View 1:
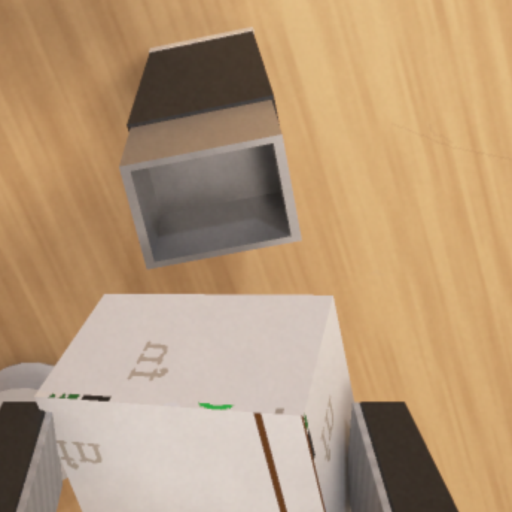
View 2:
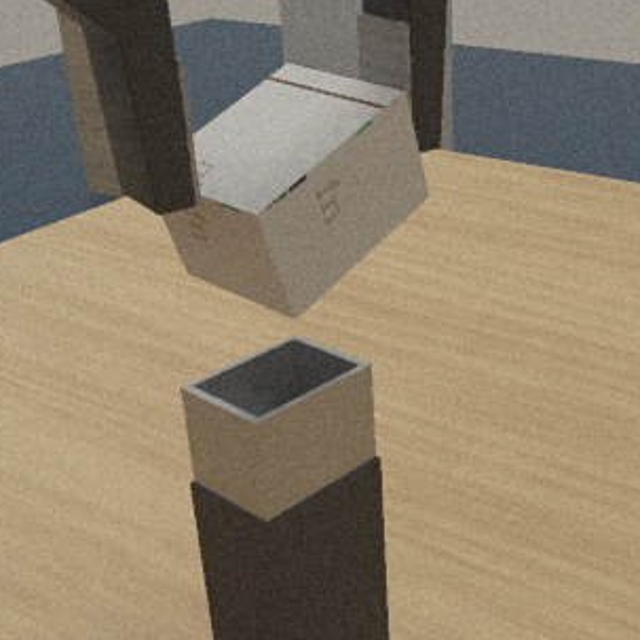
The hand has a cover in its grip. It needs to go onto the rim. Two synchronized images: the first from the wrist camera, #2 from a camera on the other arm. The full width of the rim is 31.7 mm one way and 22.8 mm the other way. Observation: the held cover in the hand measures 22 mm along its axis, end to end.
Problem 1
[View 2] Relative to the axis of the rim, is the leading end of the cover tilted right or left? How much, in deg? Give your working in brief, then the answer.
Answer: Leading end at [309, 236]
20 mm back along its center line: [277, 143]
If it were straight, that would be at [301, 126]
The difference has a component of 25.0 px left
At about 5.88 px/mm, that's 25.0 / 5.88 = 4.3 mm
Its back end leans asin(4.3 / 20) = 12° that way, so its leading end points right
Answer: right, 12°
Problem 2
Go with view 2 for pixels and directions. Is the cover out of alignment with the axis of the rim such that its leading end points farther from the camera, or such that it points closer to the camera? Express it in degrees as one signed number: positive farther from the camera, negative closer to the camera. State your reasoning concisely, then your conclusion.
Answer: If it were straight, the cover would be seen about 70° from end-on
It's seen about 55° from end-on
Its back end leans 70 - 55 = 15° closer to the camera, so its leading end points farther from the camera
Answer: 15
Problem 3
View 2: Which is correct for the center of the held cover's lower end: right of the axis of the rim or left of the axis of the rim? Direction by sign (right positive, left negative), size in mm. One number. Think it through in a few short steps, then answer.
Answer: Leading end at [309, 236], rim at [277, 375]
Gap along the axis ≈ 32.7 mm
Pushed straight on, it lands at [321, 394]
Its miss has a component of 42.2 px right
Scale that way ≈ 5.02 px/mm
Offset = 42.2 / 5.02 = 8.4 mm
Answer: 8.4
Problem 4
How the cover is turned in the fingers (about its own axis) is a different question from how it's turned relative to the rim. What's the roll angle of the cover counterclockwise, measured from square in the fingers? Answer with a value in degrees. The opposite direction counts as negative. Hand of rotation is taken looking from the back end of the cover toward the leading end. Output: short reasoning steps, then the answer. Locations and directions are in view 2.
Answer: Across its leading end, its midline runs from [240, 297] to [373, 180]
Square in the fingers, that would run from [225, 288] to [389, 187]
So it's rolled about 14° counterclockwise
Answer: 14
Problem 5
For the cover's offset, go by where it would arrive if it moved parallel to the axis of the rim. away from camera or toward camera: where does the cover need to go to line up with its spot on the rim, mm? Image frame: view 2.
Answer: away from camera, 9.4 mm
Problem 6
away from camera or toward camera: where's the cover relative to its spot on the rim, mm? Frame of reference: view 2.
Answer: toward camera, 9.4 mm
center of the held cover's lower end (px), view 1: [232, 365]
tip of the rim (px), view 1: [212, 204]
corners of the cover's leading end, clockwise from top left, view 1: [105, 292], [333, 293], [362, 441], [150, 423]
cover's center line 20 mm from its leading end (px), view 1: [190, 472]
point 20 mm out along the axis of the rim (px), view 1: [213, 255]
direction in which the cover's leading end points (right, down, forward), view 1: [0.31, -0.43, 0.85]
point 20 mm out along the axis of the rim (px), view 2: [268, 284]
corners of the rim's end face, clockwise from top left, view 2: [180, 387], [296, 333], [371, 363], [255, 424]
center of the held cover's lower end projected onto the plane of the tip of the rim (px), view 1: [225, 260]
